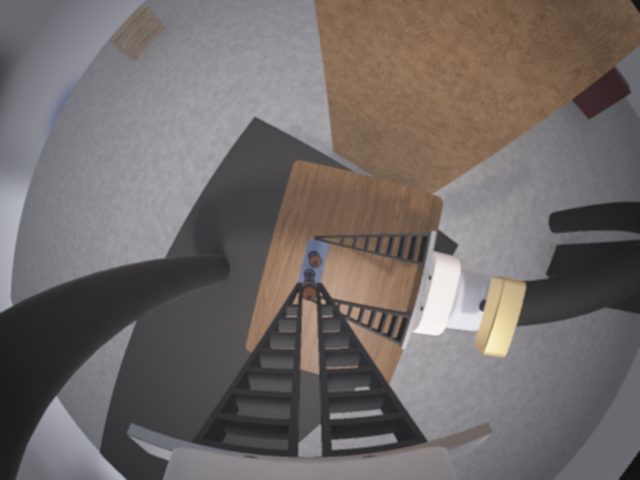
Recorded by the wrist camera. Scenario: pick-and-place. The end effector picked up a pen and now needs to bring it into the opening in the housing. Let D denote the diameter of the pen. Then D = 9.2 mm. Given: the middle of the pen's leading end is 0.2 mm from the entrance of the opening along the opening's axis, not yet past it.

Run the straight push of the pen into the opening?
Yes. It's lined up and straight, so push it straight in.
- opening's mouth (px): (309, 274)
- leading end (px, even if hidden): (309, 274)
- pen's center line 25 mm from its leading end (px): (309, 278)
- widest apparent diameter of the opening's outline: 12 px
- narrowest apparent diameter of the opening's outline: 11 px
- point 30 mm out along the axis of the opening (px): (309, 278)
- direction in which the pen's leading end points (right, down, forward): [0.00, 0.05, 1.00]
